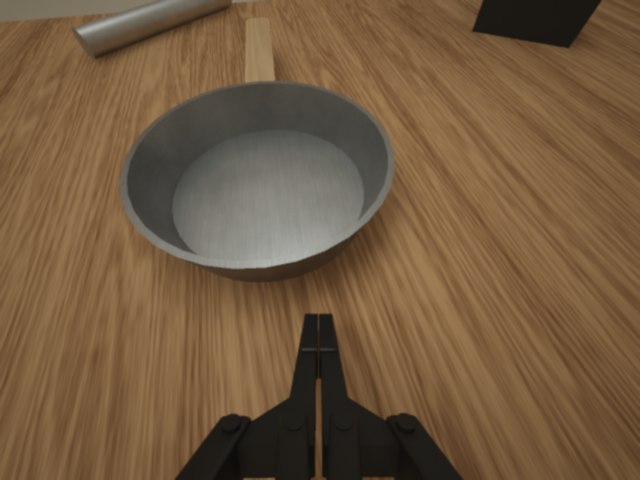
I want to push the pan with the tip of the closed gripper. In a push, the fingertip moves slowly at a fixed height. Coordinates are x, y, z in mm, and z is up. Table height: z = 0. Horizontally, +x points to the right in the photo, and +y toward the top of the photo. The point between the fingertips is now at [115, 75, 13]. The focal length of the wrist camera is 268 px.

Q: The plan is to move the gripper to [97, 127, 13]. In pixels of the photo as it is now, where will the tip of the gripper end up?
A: [287, 228]

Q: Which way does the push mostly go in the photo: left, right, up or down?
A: up

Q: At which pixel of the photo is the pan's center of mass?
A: [267, 168]

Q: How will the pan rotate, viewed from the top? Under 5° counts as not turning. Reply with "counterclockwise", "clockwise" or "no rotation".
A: no rotation

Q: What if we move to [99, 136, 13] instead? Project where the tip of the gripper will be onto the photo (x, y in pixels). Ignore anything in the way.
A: [291, 216]
